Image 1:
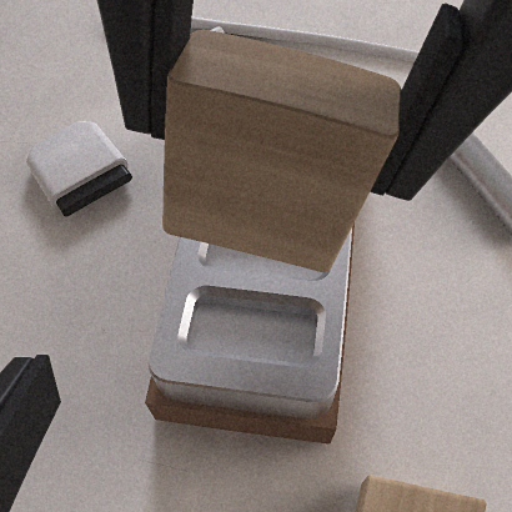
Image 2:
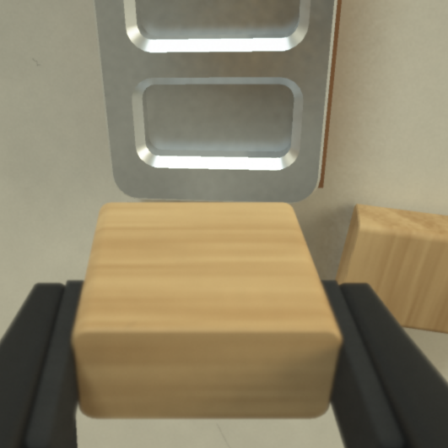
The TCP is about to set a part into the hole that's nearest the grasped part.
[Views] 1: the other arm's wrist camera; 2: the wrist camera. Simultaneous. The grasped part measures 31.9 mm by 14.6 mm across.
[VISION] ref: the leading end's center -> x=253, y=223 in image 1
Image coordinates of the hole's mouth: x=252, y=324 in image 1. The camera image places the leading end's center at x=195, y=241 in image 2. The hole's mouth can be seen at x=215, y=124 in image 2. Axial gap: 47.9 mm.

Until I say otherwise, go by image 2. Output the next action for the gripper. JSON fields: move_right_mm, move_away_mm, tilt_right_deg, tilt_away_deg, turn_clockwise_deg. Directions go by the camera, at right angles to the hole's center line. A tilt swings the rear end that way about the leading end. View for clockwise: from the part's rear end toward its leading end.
{"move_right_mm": -2.6, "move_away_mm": -2.7, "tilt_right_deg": -9, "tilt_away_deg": 4, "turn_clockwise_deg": -3}
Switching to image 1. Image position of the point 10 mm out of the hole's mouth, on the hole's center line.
x=251, y=306
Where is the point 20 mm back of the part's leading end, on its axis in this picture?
x=272, y=148
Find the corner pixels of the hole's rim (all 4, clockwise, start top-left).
x=195, y=290, x=319, y=305, x=313, y=362, x=183, y=345
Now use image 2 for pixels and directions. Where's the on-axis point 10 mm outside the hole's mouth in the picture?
x=210, y=140
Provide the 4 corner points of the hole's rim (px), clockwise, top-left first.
x=139, y=86, x=294, y=86, x=290, y=161, x=144, y=159
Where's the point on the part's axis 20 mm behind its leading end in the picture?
x=200, y=308
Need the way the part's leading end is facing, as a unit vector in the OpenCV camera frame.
[0.00, -0.56, 0.83]
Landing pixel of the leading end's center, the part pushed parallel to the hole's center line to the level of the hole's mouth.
x=223, y=139
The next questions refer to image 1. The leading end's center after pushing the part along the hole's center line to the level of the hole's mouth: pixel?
x=257, y=336
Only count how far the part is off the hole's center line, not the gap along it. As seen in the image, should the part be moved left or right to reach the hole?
Left
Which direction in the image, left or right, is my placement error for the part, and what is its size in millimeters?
Right, 1.1 mm
